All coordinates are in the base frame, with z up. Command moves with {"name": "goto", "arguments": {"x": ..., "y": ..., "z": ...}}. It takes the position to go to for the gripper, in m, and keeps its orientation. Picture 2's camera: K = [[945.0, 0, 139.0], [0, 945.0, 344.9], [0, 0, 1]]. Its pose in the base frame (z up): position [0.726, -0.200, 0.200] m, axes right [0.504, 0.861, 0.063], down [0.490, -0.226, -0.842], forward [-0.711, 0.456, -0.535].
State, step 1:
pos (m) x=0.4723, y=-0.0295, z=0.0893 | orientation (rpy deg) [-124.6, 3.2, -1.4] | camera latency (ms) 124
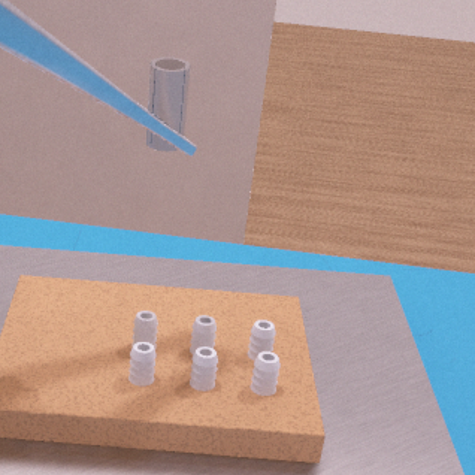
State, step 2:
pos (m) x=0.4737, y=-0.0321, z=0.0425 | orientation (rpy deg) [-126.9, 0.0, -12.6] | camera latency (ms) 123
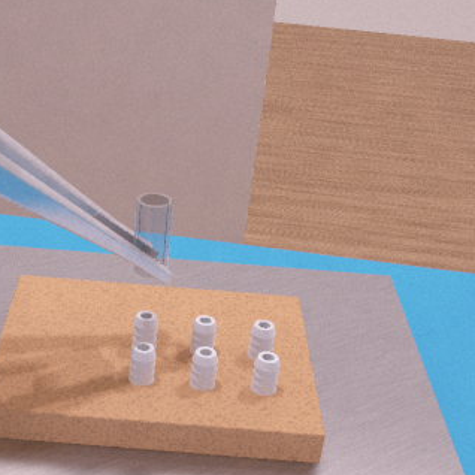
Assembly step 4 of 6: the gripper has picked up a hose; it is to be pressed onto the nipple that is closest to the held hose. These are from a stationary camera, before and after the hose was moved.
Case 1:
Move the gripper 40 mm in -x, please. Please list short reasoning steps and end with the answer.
Now at x=0.4737, y=-0.0321, z=0.0425
Move by x=-0.0400, y=0.0000, z=0.0000
x: 0.4737 - 0.0400 = 0.4337
y: -0.0321 + 0.0000 = -0.0321
z: 0.0425 + 0.0000 = 0.0425
Answer: {"name": "goto", "arguments": {"x": 0.4337, "y": -0.0321, "z": 0.0425}}
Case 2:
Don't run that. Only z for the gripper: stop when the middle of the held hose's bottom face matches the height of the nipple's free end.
{"name": "goto", "arguments": {"x": 0.4737, "y": -0.0321, "z": 0.0233}}
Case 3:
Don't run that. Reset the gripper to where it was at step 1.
{"name": "goto", "arguments": {"x": 0.4723, "y": -0.0295, "z": 0.0893}}
